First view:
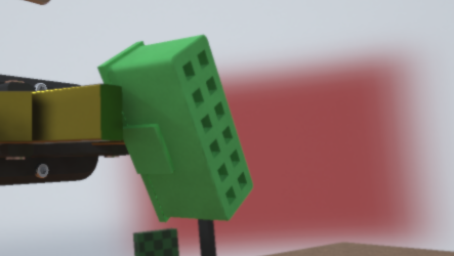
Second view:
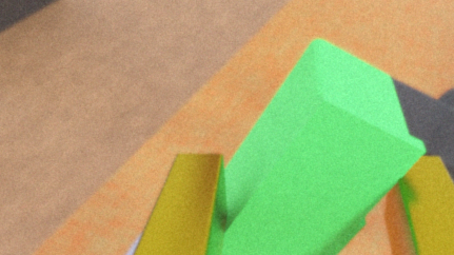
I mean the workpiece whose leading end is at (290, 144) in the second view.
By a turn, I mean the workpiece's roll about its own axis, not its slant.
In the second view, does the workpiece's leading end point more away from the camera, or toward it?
Away
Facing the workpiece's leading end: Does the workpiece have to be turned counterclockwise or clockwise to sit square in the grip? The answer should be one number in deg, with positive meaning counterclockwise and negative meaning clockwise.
-30
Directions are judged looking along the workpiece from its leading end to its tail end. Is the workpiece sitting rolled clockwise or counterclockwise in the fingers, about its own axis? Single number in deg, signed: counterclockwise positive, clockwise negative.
30
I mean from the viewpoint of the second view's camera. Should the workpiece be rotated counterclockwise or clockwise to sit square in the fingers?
Counterclockwise
